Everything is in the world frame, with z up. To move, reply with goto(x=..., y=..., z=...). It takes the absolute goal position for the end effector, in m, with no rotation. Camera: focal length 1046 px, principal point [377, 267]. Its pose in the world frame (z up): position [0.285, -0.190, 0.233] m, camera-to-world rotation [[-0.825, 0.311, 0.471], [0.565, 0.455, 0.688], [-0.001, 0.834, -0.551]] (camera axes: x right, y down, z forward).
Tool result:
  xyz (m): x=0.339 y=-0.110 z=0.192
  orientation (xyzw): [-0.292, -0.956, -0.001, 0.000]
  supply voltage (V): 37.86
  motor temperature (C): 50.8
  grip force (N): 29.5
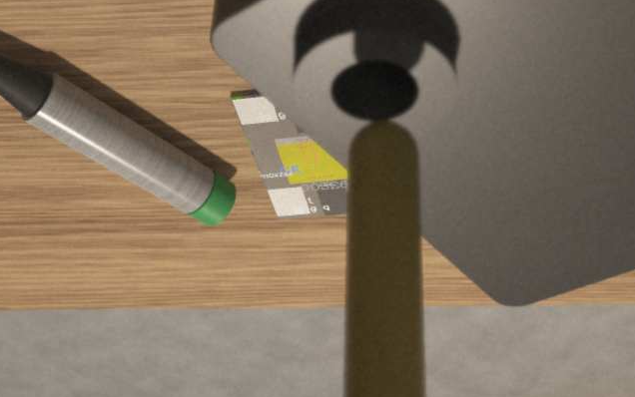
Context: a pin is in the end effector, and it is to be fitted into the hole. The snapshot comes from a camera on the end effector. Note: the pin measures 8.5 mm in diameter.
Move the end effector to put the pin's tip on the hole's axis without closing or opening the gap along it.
goto(x=0.340, y=-0.110, z=0.192)
